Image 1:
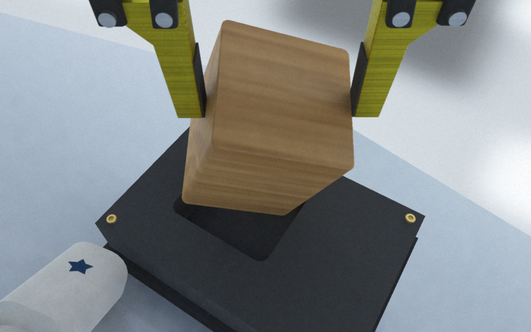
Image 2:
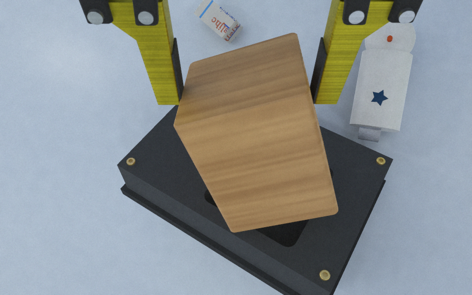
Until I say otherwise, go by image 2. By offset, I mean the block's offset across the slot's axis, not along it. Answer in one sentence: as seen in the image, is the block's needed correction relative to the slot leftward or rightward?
Its needed correction is leftward.
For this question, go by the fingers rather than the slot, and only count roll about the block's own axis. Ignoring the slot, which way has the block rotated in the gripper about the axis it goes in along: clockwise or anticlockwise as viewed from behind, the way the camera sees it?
clockwise
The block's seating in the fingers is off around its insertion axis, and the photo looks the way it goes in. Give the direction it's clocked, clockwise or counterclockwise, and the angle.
clockwise, 2°
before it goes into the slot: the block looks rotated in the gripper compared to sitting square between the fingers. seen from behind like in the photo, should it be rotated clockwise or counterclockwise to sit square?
counterclockwise
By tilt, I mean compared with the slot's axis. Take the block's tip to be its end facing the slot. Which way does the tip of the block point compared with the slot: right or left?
Right
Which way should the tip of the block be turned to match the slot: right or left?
Left
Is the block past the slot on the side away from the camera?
No
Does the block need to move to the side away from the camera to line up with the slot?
Yes
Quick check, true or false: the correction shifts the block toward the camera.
False
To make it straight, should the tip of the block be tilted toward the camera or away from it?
The tip should be tilted 10° away from the camera.
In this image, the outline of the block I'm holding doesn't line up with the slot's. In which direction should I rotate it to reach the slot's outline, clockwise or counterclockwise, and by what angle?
Clockwise, 33°.
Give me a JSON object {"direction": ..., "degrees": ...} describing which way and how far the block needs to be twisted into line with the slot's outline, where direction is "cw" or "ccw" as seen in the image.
{"direction": "cw", "degrees": 33}
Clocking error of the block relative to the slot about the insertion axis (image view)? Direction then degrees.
CCW 33 deg
